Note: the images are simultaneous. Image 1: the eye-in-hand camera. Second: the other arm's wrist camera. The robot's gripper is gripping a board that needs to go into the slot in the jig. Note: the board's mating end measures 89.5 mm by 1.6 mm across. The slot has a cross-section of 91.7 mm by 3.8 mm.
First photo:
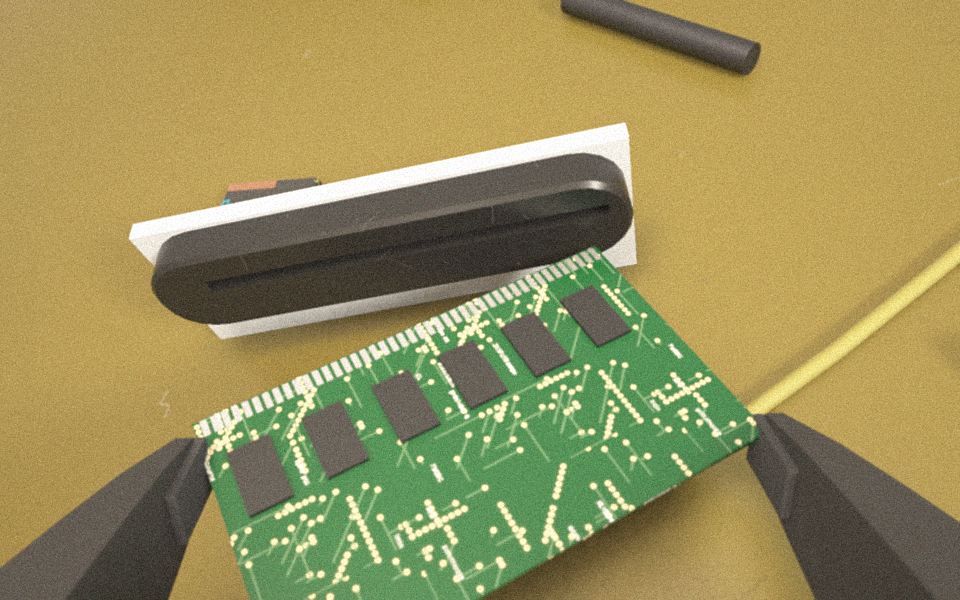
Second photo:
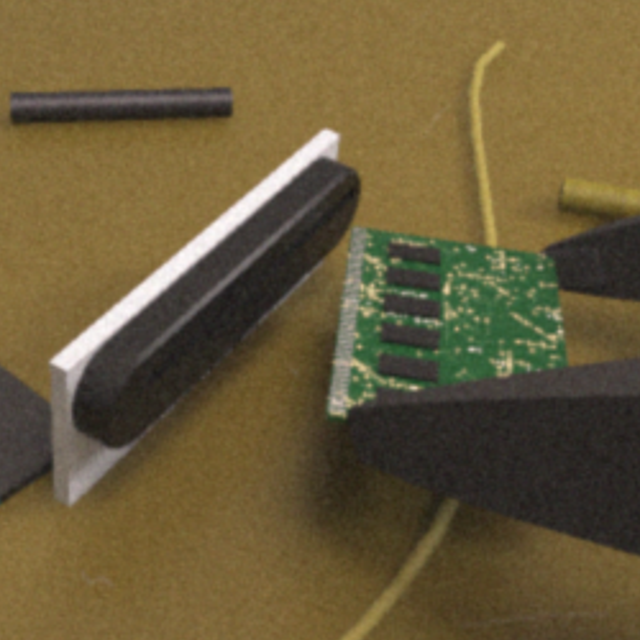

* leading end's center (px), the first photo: (410, 329)
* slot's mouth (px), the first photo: (402, 250)
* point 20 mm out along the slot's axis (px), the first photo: (402, 324)
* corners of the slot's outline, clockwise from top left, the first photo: (205, 282), (608, 204), (609, 216), (213, 291)
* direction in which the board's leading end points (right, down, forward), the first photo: [-0.48, -0.65, 0.59]
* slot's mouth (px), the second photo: (259, 279)
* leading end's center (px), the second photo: (340, 311)
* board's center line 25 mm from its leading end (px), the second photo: (444, 327)
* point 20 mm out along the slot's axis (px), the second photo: (330, 312)
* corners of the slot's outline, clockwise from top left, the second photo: (147, 378), (354, 186), (352, 198), (146, 390)
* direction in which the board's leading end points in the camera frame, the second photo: [-0.99, -0.15, 0.02]
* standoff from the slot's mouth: 21.7 mm
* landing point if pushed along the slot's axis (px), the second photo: (263, 276)
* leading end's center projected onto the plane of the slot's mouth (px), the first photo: (409, 248)
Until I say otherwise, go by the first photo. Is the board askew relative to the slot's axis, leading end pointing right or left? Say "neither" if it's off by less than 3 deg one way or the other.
left
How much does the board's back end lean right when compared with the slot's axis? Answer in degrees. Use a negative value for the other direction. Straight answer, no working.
24.3
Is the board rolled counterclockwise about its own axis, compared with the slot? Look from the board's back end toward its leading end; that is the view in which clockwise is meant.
no
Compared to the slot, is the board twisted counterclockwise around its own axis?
no
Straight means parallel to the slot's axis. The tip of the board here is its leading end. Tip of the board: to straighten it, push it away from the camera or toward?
Toward
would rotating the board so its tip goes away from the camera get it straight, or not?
no
